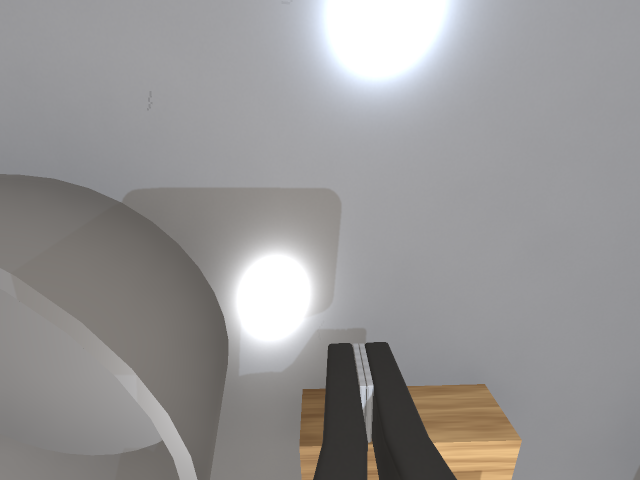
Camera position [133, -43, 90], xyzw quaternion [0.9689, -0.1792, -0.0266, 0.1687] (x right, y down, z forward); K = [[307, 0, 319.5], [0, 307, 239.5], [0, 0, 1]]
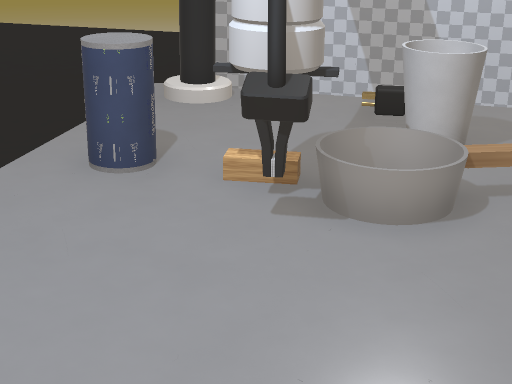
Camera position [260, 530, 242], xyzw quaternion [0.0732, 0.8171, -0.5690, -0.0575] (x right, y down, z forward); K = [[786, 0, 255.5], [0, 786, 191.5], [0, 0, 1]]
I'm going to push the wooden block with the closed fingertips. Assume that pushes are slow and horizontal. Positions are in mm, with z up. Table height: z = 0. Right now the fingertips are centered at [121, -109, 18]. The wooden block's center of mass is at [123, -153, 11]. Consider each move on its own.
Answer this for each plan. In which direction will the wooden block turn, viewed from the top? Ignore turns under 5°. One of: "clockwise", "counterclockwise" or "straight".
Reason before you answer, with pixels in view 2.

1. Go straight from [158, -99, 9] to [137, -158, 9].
Center of mass: [262, 165]
Path: [234, 190] to [246, 167]
Looking along the push, its line passes 15 mm left of the center of mass.
Pushing on the left turns it clockwise.
Answer: clockwise

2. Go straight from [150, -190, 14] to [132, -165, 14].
Center of mass: [262, 165]
Path: [226, 152] to [250, 158]
The line of the push goes through the center of mass.
The fingertip meets that side 55° from head-on, so it slides along it, and the force ends up right of the center of mass.
That turns it counterclockwise.
Answer: counterclockwise

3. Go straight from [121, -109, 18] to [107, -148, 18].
Center of mass: [262, 165]
Path: [274, 173] to [279, 159]
Looking along the push, its line passes 16 mm right of the center of mass.
Pushing on the right turns it counterclockwise.
Answer: counterclockwise
